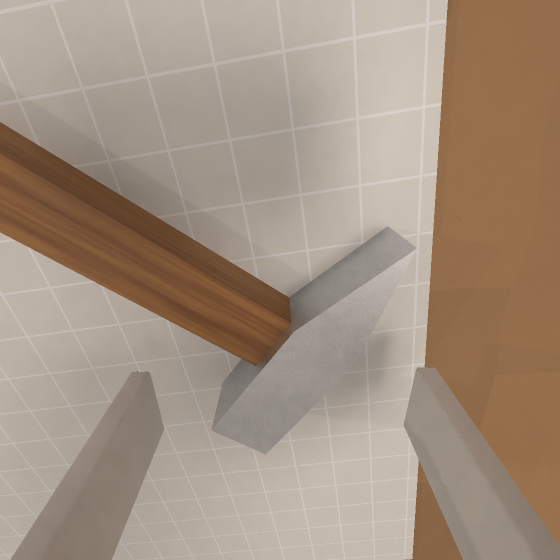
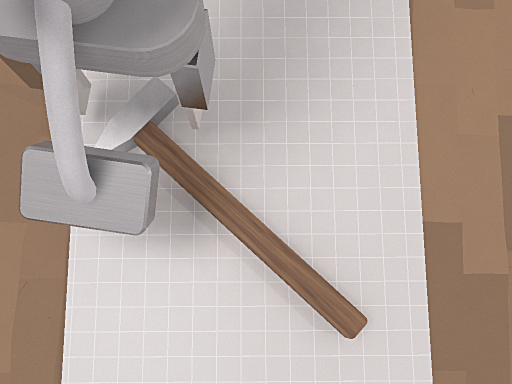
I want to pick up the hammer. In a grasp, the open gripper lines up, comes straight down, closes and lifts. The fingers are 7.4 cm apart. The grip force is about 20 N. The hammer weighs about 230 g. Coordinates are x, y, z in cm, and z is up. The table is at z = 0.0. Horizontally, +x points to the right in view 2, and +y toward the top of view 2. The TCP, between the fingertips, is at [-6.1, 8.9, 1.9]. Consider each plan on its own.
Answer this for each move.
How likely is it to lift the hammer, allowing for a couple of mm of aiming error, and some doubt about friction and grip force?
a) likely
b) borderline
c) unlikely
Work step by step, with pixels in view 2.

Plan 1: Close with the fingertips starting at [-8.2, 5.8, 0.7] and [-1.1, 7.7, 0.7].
Open fingertips: [112, 154] and [213, 127]
Their height above the table: 0.7 cm
Way in: a finger hits the hammer at [107, 152].
Answer: c

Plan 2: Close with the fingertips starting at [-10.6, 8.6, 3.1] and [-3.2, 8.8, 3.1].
Open fingertips: [70, 104] and [180, 101]
Their height above the table: 3.1 cm
Way in: clear.
Between the pads: nothing. They close 1.1 cm short of it.
Answer: c
